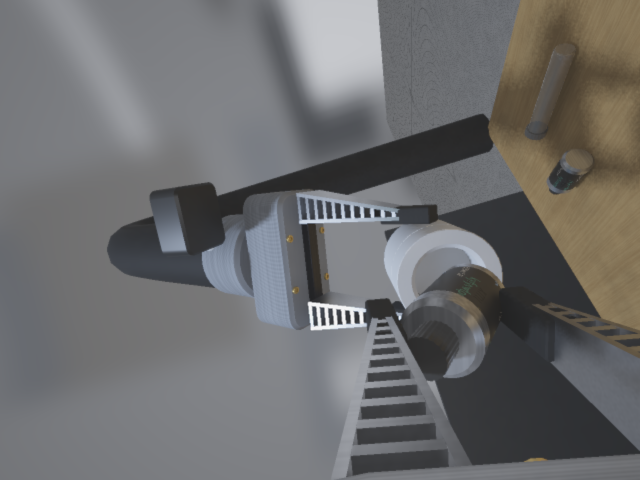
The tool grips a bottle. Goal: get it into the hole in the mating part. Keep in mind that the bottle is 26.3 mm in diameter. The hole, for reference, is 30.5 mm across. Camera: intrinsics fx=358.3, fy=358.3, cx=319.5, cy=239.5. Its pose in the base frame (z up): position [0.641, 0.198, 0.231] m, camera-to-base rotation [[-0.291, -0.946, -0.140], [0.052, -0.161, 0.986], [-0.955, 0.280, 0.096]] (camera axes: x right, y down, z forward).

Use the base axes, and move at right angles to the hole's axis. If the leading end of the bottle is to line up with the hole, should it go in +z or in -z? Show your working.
Move right ≈ -2.1 mm, along [-0.29, -0.01, -0.96]
Move down in the image ≈ 0.7 mm, along [-0.96, 0.00, 0.29]
z: -2.1 × -0.96 + 0.7 × 0.29 = 2.2 mm
Final answer: +z

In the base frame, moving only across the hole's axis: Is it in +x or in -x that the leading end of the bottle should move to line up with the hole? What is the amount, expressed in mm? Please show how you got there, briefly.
Move right ≈ -2.1 mm, along [-0.29, -0.01, -0.96]
Move down in the image ≈ 0.7 mm, along [-0.96, 0.00, 0.29]
x: -2.1 × -0.29 + 0.7 × -0.96 = -0.1 mm
Final answer: 0.1 mm -x

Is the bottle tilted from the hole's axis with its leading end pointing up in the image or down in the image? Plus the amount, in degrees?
4° up

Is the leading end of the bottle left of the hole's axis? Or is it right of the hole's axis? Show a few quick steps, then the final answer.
Leading end at [471, 293], hole at [449, 280]
Gap along the axis ≈ 22.0 mm
Pushed straight in, it lands at [454, 279]
Its miss has a component of 4.7 px right
Scale that way ≈ 2.21 px/mm
Offset = 4.7 / 2.21 = 2.1 mm
Final answer: right

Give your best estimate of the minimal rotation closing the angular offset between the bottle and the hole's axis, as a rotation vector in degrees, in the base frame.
[32, 0, -5]

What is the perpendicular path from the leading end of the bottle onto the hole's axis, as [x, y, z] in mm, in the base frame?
[-0.1, 0.0, 2.2]

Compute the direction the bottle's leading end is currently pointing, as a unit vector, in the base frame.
[-0.08, 0.85, -0.53]

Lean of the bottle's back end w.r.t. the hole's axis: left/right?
left
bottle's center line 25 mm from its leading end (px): [454, 317]
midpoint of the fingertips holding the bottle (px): [444, 309]
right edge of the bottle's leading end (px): [501, 300]
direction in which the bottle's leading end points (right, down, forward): [0.57, -0.21, 0.79]
